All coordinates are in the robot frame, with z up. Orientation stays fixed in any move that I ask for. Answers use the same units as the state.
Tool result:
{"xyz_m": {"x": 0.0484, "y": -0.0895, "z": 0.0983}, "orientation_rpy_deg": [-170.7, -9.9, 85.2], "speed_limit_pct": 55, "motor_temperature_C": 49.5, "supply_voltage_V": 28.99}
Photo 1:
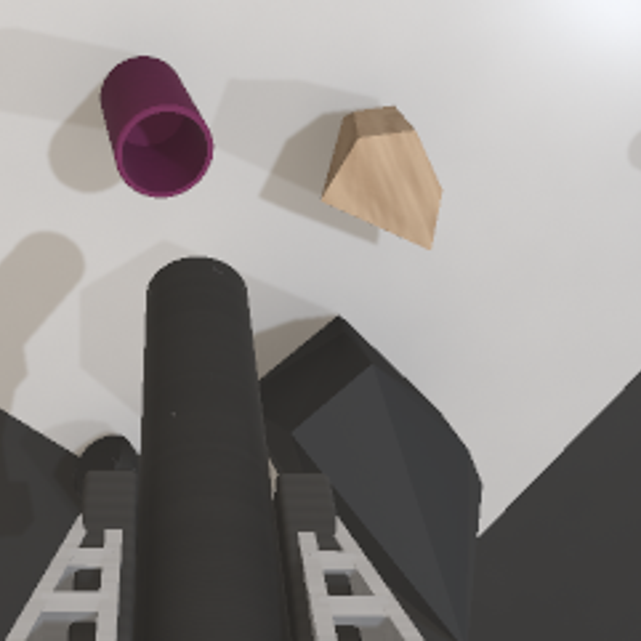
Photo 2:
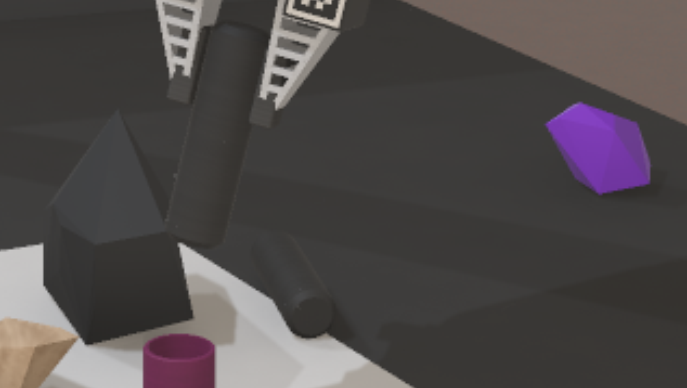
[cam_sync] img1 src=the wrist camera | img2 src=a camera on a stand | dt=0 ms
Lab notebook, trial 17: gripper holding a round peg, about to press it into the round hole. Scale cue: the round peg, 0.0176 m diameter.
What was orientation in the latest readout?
[-170.7, -9.9, 85.2]
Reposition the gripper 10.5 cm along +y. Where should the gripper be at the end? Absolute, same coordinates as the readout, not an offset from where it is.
{"x": 0.0484, "y": 0.0155, "z": 0.0983}
